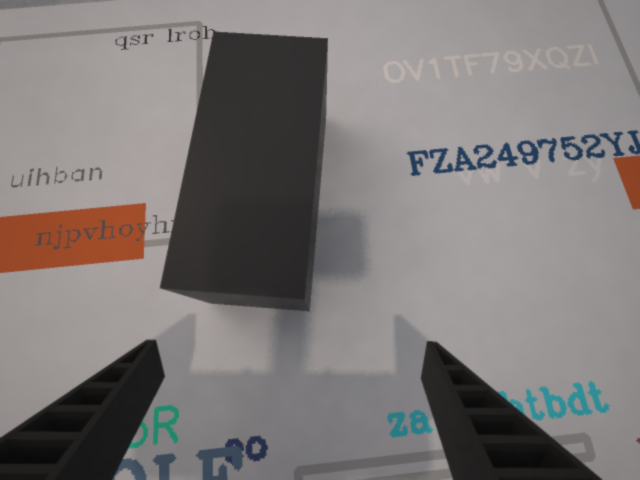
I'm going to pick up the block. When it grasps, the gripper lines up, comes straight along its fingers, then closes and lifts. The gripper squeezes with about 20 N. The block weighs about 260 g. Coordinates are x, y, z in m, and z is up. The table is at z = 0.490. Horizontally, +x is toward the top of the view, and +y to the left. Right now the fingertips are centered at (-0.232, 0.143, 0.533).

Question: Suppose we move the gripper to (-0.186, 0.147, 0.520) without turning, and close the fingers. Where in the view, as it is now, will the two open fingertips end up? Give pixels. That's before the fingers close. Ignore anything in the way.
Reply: (179, 241) and (396, 242)

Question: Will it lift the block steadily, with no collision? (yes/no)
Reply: yes
